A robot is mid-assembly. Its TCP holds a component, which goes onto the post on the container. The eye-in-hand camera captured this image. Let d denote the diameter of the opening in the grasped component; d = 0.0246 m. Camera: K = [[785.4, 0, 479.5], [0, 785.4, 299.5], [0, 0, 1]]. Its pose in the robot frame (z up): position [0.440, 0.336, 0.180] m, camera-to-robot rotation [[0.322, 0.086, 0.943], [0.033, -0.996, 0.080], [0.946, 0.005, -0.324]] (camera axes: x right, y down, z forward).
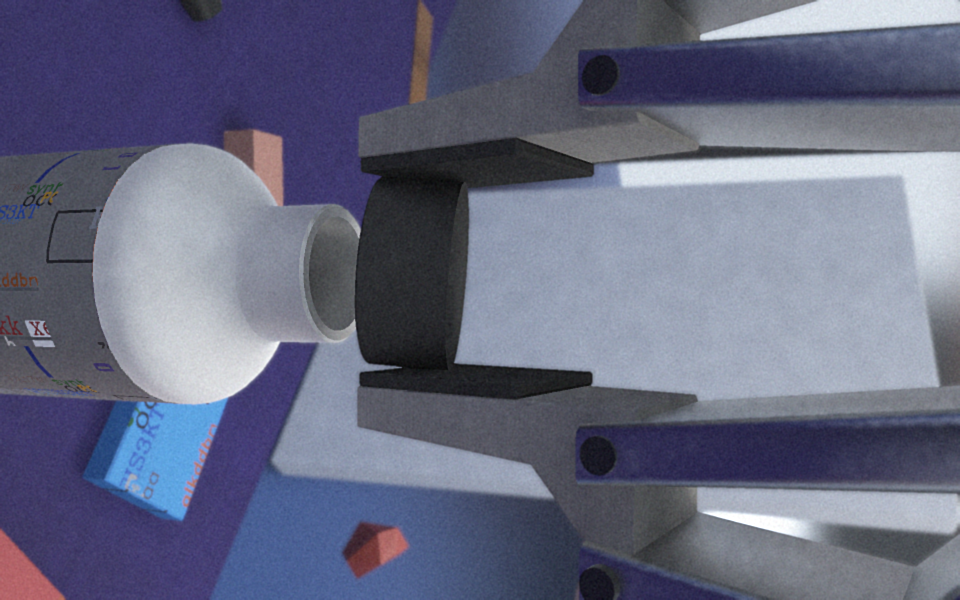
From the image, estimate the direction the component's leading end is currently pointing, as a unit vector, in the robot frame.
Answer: [-0.26, 0.05, -0.96]
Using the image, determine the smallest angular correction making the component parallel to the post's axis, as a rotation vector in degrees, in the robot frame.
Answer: [-3, -15, 0]
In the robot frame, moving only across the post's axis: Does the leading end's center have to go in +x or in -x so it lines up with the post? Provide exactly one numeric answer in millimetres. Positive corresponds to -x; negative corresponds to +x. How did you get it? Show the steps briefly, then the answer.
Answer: Move down in the image ≈ 0.5 mm, along [0.12, -0.99, 0.00]
Move away from the camera ≈ 6.2 mm, along [0.99, 0.12, 0.00]
x: 0.5 × 0.12 + 6.2 × 0.99 = 6.2 mm
Final answer: -6.2
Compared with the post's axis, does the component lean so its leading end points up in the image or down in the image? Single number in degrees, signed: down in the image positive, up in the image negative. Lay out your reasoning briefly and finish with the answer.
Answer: Leading end at (376, 270)
10 mm back along its center line: (440, 275)
If it were straight, that would be at (436, 270)
The difference has a component of 5.6 px down in the image
At about 6.51 px/mm, that's 5.6 / 6.51 = 0.9 mm
Its tail end leans asin(0.9 / 10) = 5° that way, so its leading end points up in the image
Final answer: -5
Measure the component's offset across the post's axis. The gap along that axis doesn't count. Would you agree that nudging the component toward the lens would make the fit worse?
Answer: Yes
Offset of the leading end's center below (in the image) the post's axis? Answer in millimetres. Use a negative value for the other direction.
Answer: -0.5
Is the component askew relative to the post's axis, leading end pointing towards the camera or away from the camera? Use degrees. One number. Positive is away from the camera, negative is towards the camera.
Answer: -15
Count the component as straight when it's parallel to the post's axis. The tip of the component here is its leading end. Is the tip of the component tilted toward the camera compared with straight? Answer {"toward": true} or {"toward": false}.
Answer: {"toward": true}
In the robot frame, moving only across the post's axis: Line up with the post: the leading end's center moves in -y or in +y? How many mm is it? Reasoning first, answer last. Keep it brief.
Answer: Move down in the image ≈ 0.5 mm, along [0.12, -0.99, 0.00]
Move away from the camera ≈ 6.2 mm, along [0.99, 0.12, 0.00]
y: 0.5 × -0.99 + 6.2 × 0.12 = 0.2 mm
Final answer: 0.2 mm +y
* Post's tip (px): (339, 273)
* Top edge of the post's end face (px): (338, 206)
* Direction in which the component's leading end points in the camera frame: [-0.99, -0.08, 0.07]
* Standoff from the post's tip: 10.1 mm
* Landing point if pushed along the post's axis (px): (319, 271)
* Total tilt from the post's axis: 16°
